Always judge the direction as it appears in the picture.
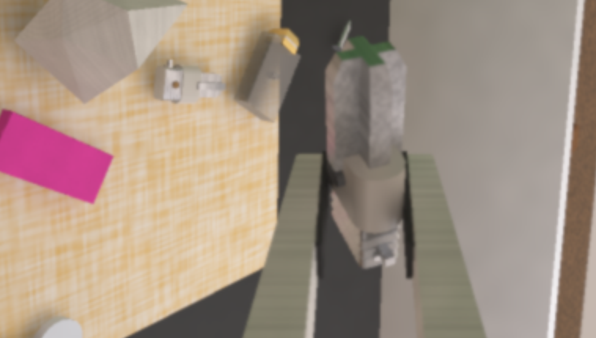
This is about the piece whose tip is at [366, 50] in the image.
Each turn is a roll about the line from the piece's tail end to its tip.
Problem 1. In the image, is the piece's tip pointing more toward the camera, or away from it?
Toward

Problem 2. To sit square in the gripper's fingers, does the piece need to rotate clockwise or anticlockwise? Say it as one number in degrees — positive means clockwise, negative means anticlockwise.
23
